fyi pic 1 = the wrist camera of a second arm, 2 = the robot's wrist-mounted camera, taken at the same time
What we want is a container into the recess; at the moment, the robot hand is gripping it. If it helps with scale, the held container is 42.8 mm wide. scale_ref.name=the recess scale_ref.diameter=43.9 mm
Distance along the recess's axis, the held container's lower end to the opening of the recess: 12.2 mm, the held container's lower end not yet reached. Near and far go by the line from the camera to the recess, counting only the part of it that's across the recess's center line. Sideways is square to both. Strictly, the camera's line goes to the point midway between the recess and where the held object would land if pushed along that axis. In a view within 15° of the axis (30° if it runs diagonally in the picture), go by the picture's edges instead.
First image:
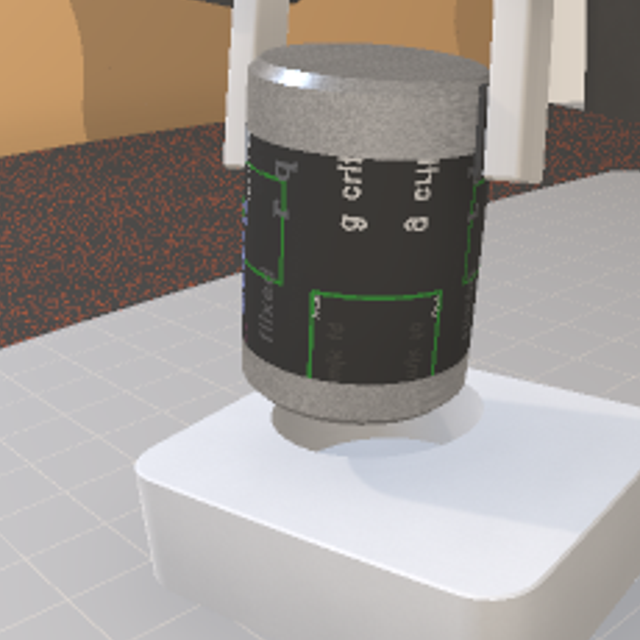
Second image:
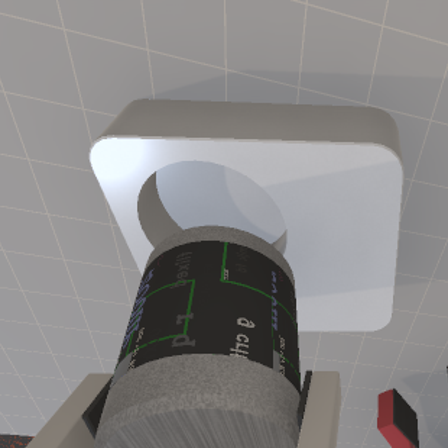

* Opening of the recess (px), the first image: [377, 407]
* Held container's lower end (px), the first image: [353, 373]
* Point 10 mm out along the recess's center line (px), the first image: [374, 362]
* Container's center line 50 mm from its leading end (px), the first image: [370, 116]
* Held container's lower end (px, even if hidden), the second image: [224, 281]
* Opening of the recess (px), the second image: [215, 229]
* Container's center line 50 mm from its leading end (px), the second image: [209, 420]
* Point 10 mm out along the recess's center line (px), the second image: [207, 249]
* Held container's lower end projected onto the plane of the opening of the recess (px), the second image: [231, 257]
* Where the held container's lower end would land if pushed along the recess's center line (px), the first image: [357, 430]
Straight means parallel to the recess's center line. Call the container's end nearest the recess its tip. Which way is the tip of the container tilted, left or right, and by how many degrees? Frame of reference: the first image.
Left, 6 degrees
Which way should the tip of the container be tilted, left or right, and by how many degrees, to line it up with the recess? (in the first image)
Right, 6 degrees
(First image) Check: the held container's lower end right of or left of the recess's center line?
Left
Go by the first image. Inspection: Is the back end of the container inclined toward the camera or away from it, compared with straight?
The back end is inclined 4° toward the camera.
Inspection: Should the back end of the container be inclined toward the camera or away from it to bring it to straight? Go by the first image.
The back end should be inclined 4° away from the camera.
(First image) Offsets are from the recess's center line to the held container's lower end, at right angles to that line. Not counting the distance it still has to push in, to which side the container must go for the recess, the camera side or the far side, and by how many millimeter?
To the far side, 10 mm.
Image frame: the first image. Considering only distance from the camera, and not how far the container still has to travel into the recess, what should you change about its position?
Move it farther from the camera
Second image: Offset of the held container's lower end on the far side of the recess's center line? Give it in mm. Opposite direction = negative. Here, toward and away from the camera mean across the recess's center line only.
8
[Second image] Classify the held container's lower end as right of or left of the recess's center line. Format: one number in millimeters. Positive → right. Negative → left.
7
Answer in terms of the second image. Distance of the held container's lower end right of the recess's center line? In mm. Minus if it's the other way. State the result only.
7
